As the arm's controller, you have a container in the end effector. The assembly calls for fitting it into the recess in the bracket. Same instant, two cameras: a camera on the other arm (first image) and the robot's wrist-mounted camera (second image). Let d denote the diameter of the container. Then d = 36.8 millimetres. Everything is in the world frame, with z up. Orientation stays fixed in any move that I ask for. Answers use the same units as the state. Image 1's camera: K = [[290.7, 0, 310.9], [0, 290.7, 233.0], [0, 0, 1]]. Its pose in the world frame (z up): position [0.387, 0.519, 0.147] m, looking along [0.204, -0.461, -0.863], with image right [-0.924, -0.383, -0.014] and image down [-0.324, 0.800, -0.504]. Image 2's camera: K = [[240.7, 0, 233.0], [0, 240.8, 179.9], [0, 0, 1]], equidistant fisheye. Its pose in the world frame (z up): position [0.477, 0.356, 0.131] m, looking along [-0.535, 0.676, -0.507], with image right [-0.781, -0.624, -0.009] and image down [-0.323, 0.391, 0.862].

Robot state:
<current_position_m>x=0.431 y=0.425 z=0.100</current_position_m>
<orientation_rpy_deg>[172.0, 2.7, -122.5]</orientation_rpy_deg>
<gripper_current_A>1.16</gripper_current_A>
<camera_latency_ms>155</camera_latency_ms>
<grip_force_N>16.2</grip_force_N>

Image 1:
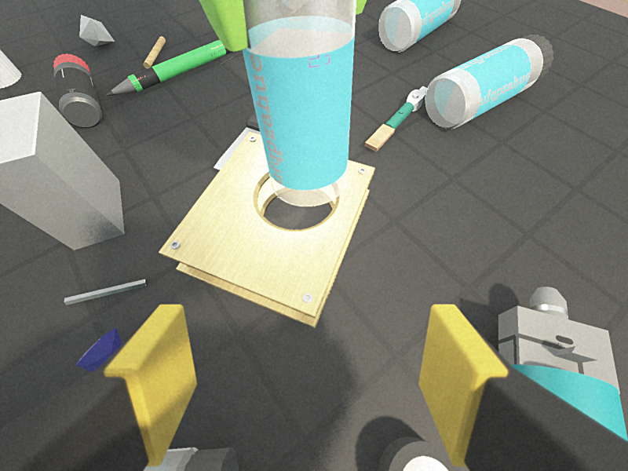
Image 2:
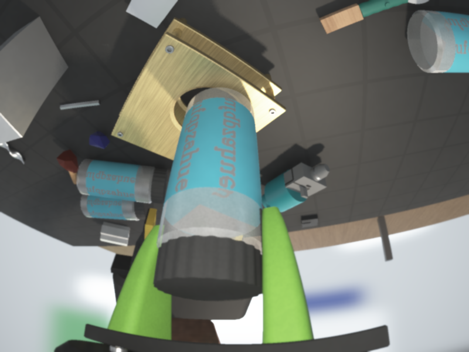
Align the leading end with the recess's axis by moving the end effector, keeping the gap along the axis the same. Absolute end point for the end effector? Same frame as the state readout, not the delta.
x=0.435 y=0.432 z=0.100

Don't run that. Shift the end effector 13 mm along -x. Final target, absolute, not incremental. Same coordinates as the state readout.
x=0.418 y=0.425 z=0.100
